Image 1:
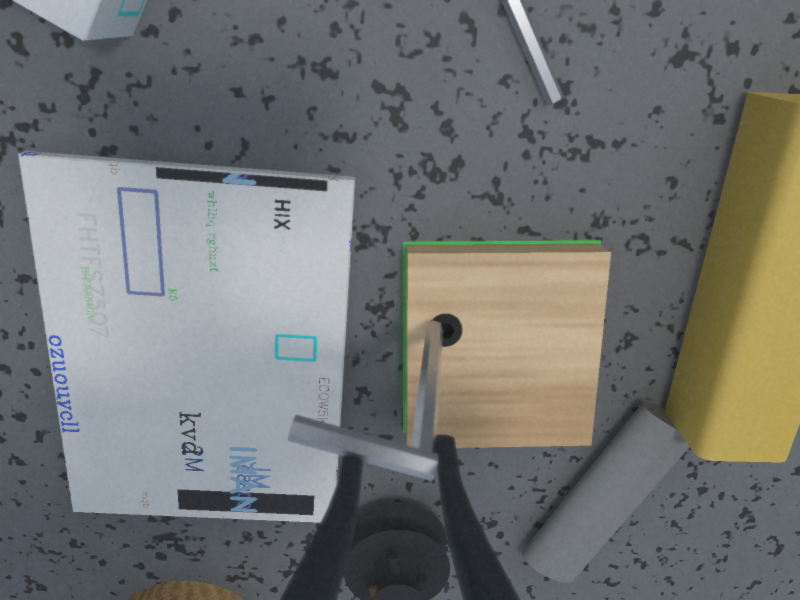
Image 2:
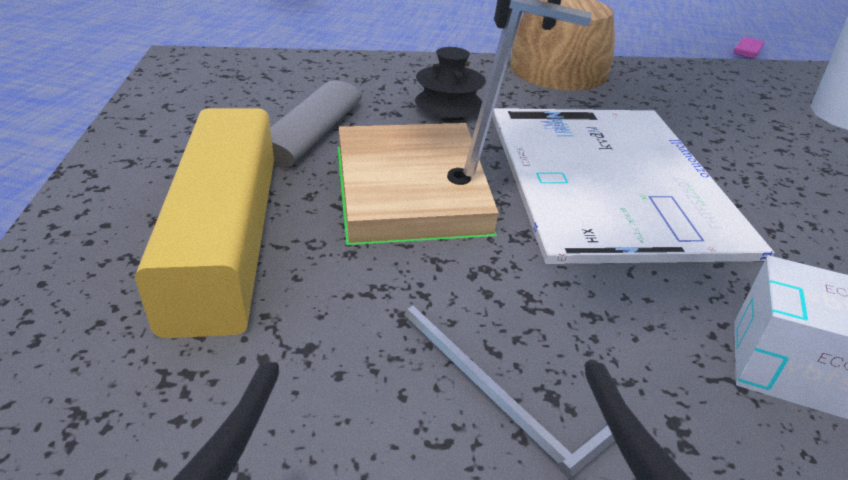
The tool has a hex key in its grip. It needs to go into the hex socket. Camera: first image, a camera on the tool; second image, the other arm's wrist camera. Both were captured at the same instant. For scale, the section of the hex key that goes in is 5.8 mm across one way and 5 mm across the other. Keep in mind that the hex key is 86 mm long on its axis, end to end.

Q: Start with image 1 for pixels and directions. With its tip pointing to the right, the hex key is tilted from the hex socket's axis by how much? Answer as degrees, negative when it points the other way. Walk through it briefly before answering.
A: Tip at [434, 327]
50 mm back along its center line: [428, 394]
If it were straight, that would be at [450, 393]
The difference has a component of 21.9 px to the left
At about 3.81 px/mm, that's 21.9 / 3.81 = 5.7 mm
Its back end leans asin(5.7 / 50) = 7° that way, so its tip points to the right
=> 7

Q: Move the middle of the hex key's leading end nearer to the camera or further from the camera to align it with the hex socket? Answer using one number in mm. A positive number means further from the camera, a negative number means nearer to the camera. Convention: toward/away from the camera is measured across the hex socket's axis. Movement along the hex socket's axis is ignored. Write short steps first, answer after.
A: Image 1: tip at [434, 327], hex socket at [445, 331]
Image 2: tip at [468, 173], hex socket at [459, 174]
Let g be the gap along the axis, d the offset away from image 1's camera, and s the offset to the right in image 1
s ≈ -3.3 mm
In image 1 it looks -2.1 mm out along the axis: 0.36 g + 0.93 d + 0.02 s = -2.1
In image 2 it looks 1.0 mm out along the axis: 0.79 g + 0.52 d - 0.31 s = 1.0
Solving: g = 1.9 mm, d = -2.9 mm
=> 2.9

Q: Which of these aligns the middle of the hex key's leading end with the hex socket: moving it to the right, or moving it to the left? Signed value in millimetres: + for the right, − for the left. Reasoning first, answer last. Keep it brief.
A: Tip at [434, 327], hex socket at [445, 331]
Gap along the axis ≈ 1.9 mm
Pushed straight in, it lands at [434, 326]
Its miss has a component of 9.7 px to the left
Scale that way ≈ 2.95 px/mm
Offset = 9.7 / 2.95 = 3.3 mm
=> 3.3

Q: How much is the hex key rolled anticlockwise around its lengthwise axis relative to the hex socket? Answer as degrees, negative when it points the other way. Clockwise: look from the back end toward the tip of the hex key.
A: -15
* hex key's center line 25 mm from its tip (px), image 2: [481, 129]
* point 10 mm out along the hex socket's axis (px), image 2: [461, 157]
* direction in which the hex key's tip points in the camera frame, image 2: [-0.19, 0.73, 0.65]
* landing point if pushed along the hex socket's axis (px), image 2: [468, 176]
